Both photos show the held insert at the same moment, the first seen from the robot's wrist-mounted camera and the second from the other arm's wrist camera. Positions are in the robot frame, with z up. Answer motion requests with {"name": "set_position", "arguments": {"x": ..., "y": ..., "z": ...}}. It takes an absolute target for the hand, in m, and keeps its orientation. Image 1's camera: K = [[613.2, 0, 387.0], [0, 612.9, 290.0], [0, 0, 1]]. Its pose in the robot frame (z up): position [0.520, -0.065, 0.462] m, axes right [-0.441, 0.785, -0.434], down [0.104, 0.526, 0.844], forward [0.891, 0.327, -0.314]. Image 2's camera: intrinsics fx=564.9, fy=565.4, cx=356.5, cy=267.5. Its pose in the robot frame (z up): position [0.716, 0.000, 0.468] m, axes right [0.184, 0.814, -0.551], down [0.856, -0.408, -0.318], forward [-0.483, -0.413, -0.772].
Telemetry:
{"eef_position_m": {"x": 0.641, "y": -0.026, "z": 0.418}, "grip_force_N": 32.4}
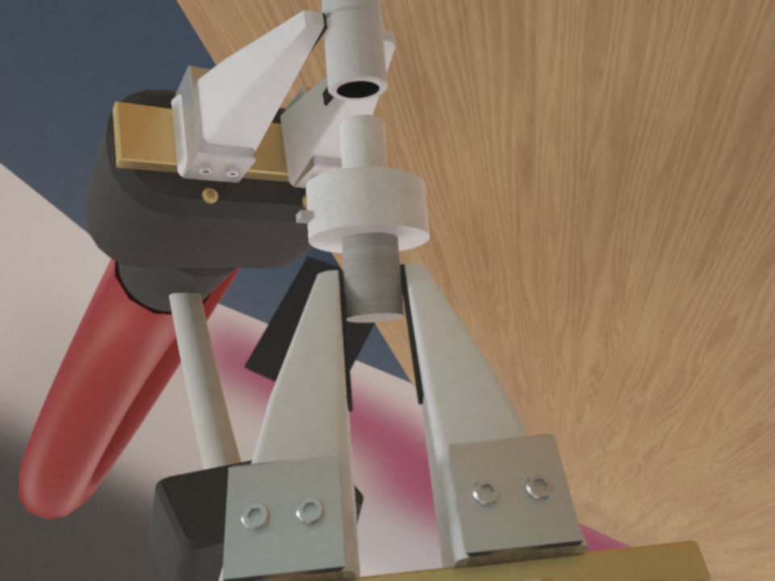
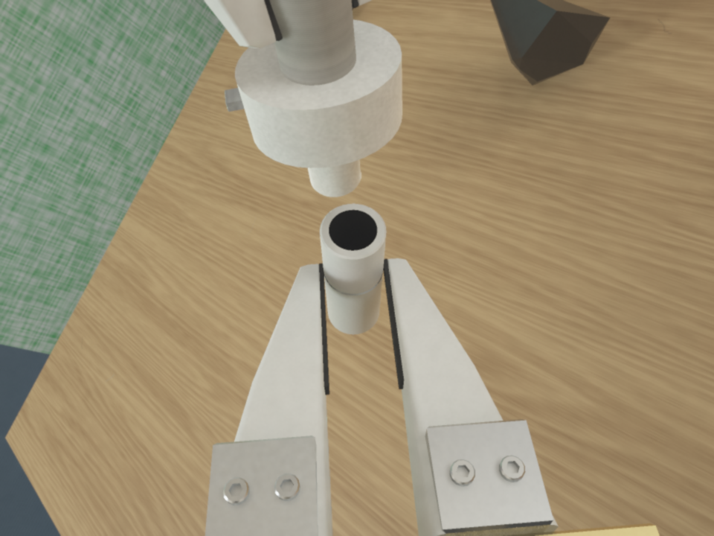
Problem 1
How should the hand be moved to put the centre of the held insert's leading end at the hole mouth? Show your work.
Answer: Now at {"x": 0.641, "y": -0.026, "z": 0.418}
Move by {"x": 0.006, "y": -0.004, "z": -0.010}
x: 0.641 + 0.006 = 0.647
y: -0.026 - 0.004 = -0.030
z: 0.418 - 0.010 = 0.408
Final answer: {"name": "set_position", "arguments": {"x": 0.647, "y": -0.030, "z": 0.408}}

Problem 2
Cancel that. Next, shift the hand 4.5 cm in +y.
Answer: {"name": "set_position", "arguments": {"x": 0.641, "y": 0.019, "z": 0.418}}

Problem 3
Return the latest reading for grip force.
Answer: 32.4 N
